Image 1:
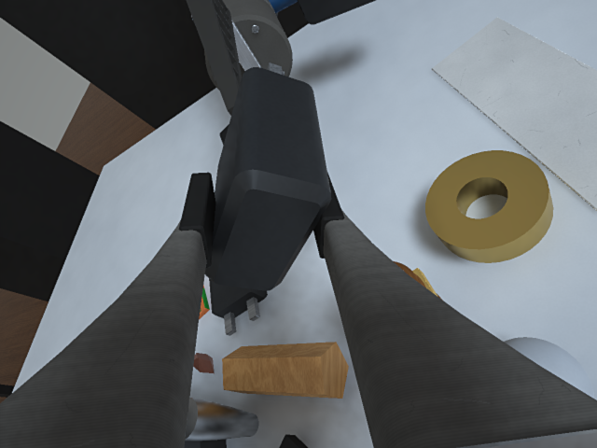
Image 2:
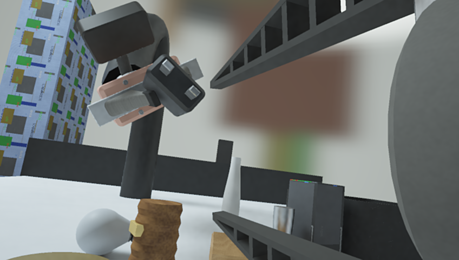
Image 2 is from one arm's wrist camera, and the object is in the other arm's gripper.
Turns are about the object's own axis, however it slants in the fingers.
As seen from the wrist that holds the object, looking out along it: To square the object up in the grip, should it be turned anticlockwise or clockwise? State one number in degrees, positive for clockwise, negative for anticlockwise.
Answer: -19
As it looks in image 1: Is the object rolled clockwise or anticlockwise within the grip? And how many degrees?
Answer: Clockwise, 19 degrees
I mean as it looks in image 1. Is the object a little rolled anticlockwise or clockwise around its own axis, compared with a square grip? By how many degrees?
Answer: Clockwise, 19 degrees
